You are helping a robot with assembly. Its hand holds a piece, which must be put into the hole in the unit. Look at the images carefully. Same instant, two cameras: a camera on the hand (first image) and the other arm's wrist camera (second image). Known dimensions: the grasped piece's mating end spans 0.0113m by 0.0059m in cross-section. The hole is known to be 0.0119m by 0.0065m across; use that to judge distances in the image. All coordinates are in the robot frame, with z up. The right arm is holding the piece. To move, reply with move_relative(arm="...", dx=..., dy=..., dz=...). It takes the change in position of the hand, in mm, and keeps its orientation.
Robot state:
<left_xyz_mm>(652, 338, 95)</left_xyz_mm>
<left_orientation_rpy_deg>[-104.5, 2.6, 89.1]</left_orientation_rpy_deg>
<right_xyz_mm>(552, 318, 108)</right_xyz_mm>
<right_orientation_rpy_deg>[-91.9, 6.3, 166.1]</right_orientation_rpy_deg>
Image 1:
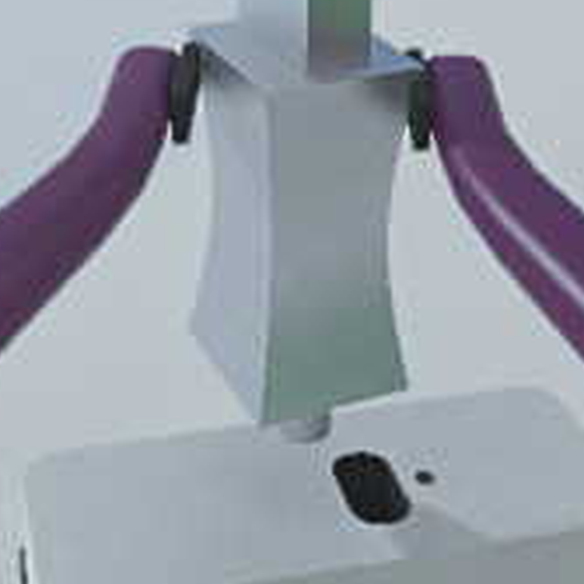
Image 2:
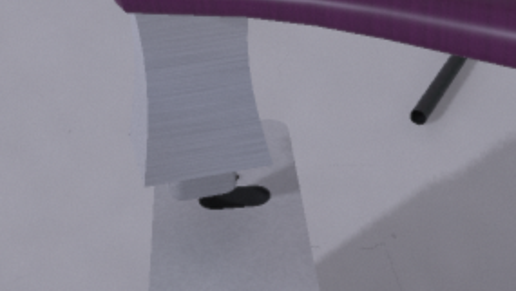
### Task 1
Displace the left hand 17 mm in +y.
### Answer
move_relative(arm="left", dx=0, dy=17, dz=0)
